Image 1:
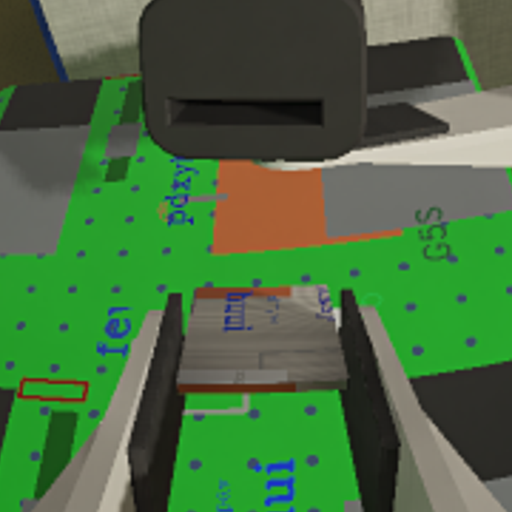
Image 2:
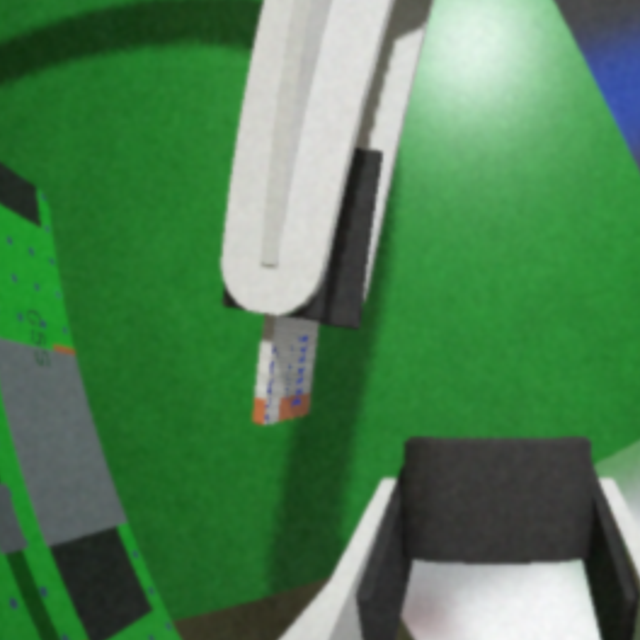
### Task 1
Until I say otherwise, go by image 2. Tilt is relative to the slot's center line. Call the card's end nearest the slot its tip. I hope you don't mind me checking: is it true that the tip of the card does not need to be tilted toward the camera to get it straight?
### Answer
No
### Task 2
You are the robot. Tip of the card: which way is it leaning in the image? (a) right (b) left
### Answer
b
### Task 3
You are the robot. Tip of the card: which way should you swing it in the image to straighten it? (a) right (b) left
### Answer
a
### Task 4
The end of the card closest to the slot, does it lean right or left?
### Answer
It leans left.
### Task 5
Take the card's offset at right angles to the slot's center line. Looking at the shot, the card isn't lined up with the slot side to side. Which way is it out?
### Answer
Left
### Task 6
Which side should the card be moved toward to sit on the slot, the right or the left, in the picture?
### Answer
right
